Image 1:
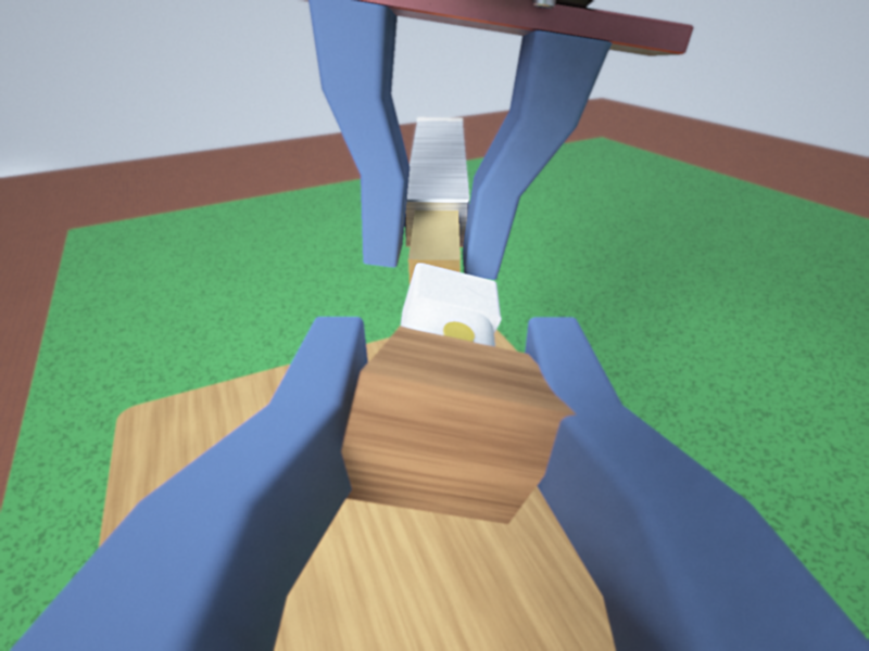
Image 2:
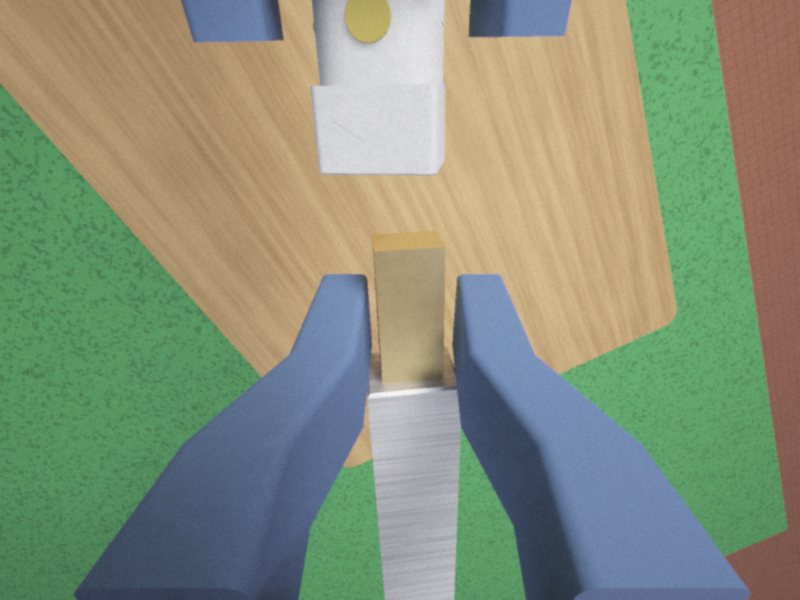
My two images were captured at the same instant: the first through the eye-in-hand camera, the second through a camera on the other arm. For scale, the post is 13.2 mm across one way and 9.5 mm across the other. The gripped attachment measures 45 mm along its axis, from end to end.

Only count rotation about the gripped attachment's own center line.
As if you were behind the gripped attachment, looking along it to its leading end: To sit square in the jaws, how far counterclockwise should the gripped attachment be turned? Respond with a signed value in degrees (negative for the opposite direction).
+16
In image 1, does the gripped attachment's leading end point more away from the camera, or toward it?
away
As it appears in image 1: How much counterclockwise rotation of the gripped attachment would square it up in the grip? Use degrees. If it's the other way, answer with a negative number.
+16
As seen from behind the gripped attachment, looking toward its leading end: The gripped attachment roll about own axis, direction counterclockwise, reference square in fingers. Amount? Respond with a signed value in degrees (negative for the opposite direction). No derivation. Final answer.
-16
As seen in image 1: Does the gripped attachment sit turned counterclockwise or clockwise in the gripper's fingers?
clockwise
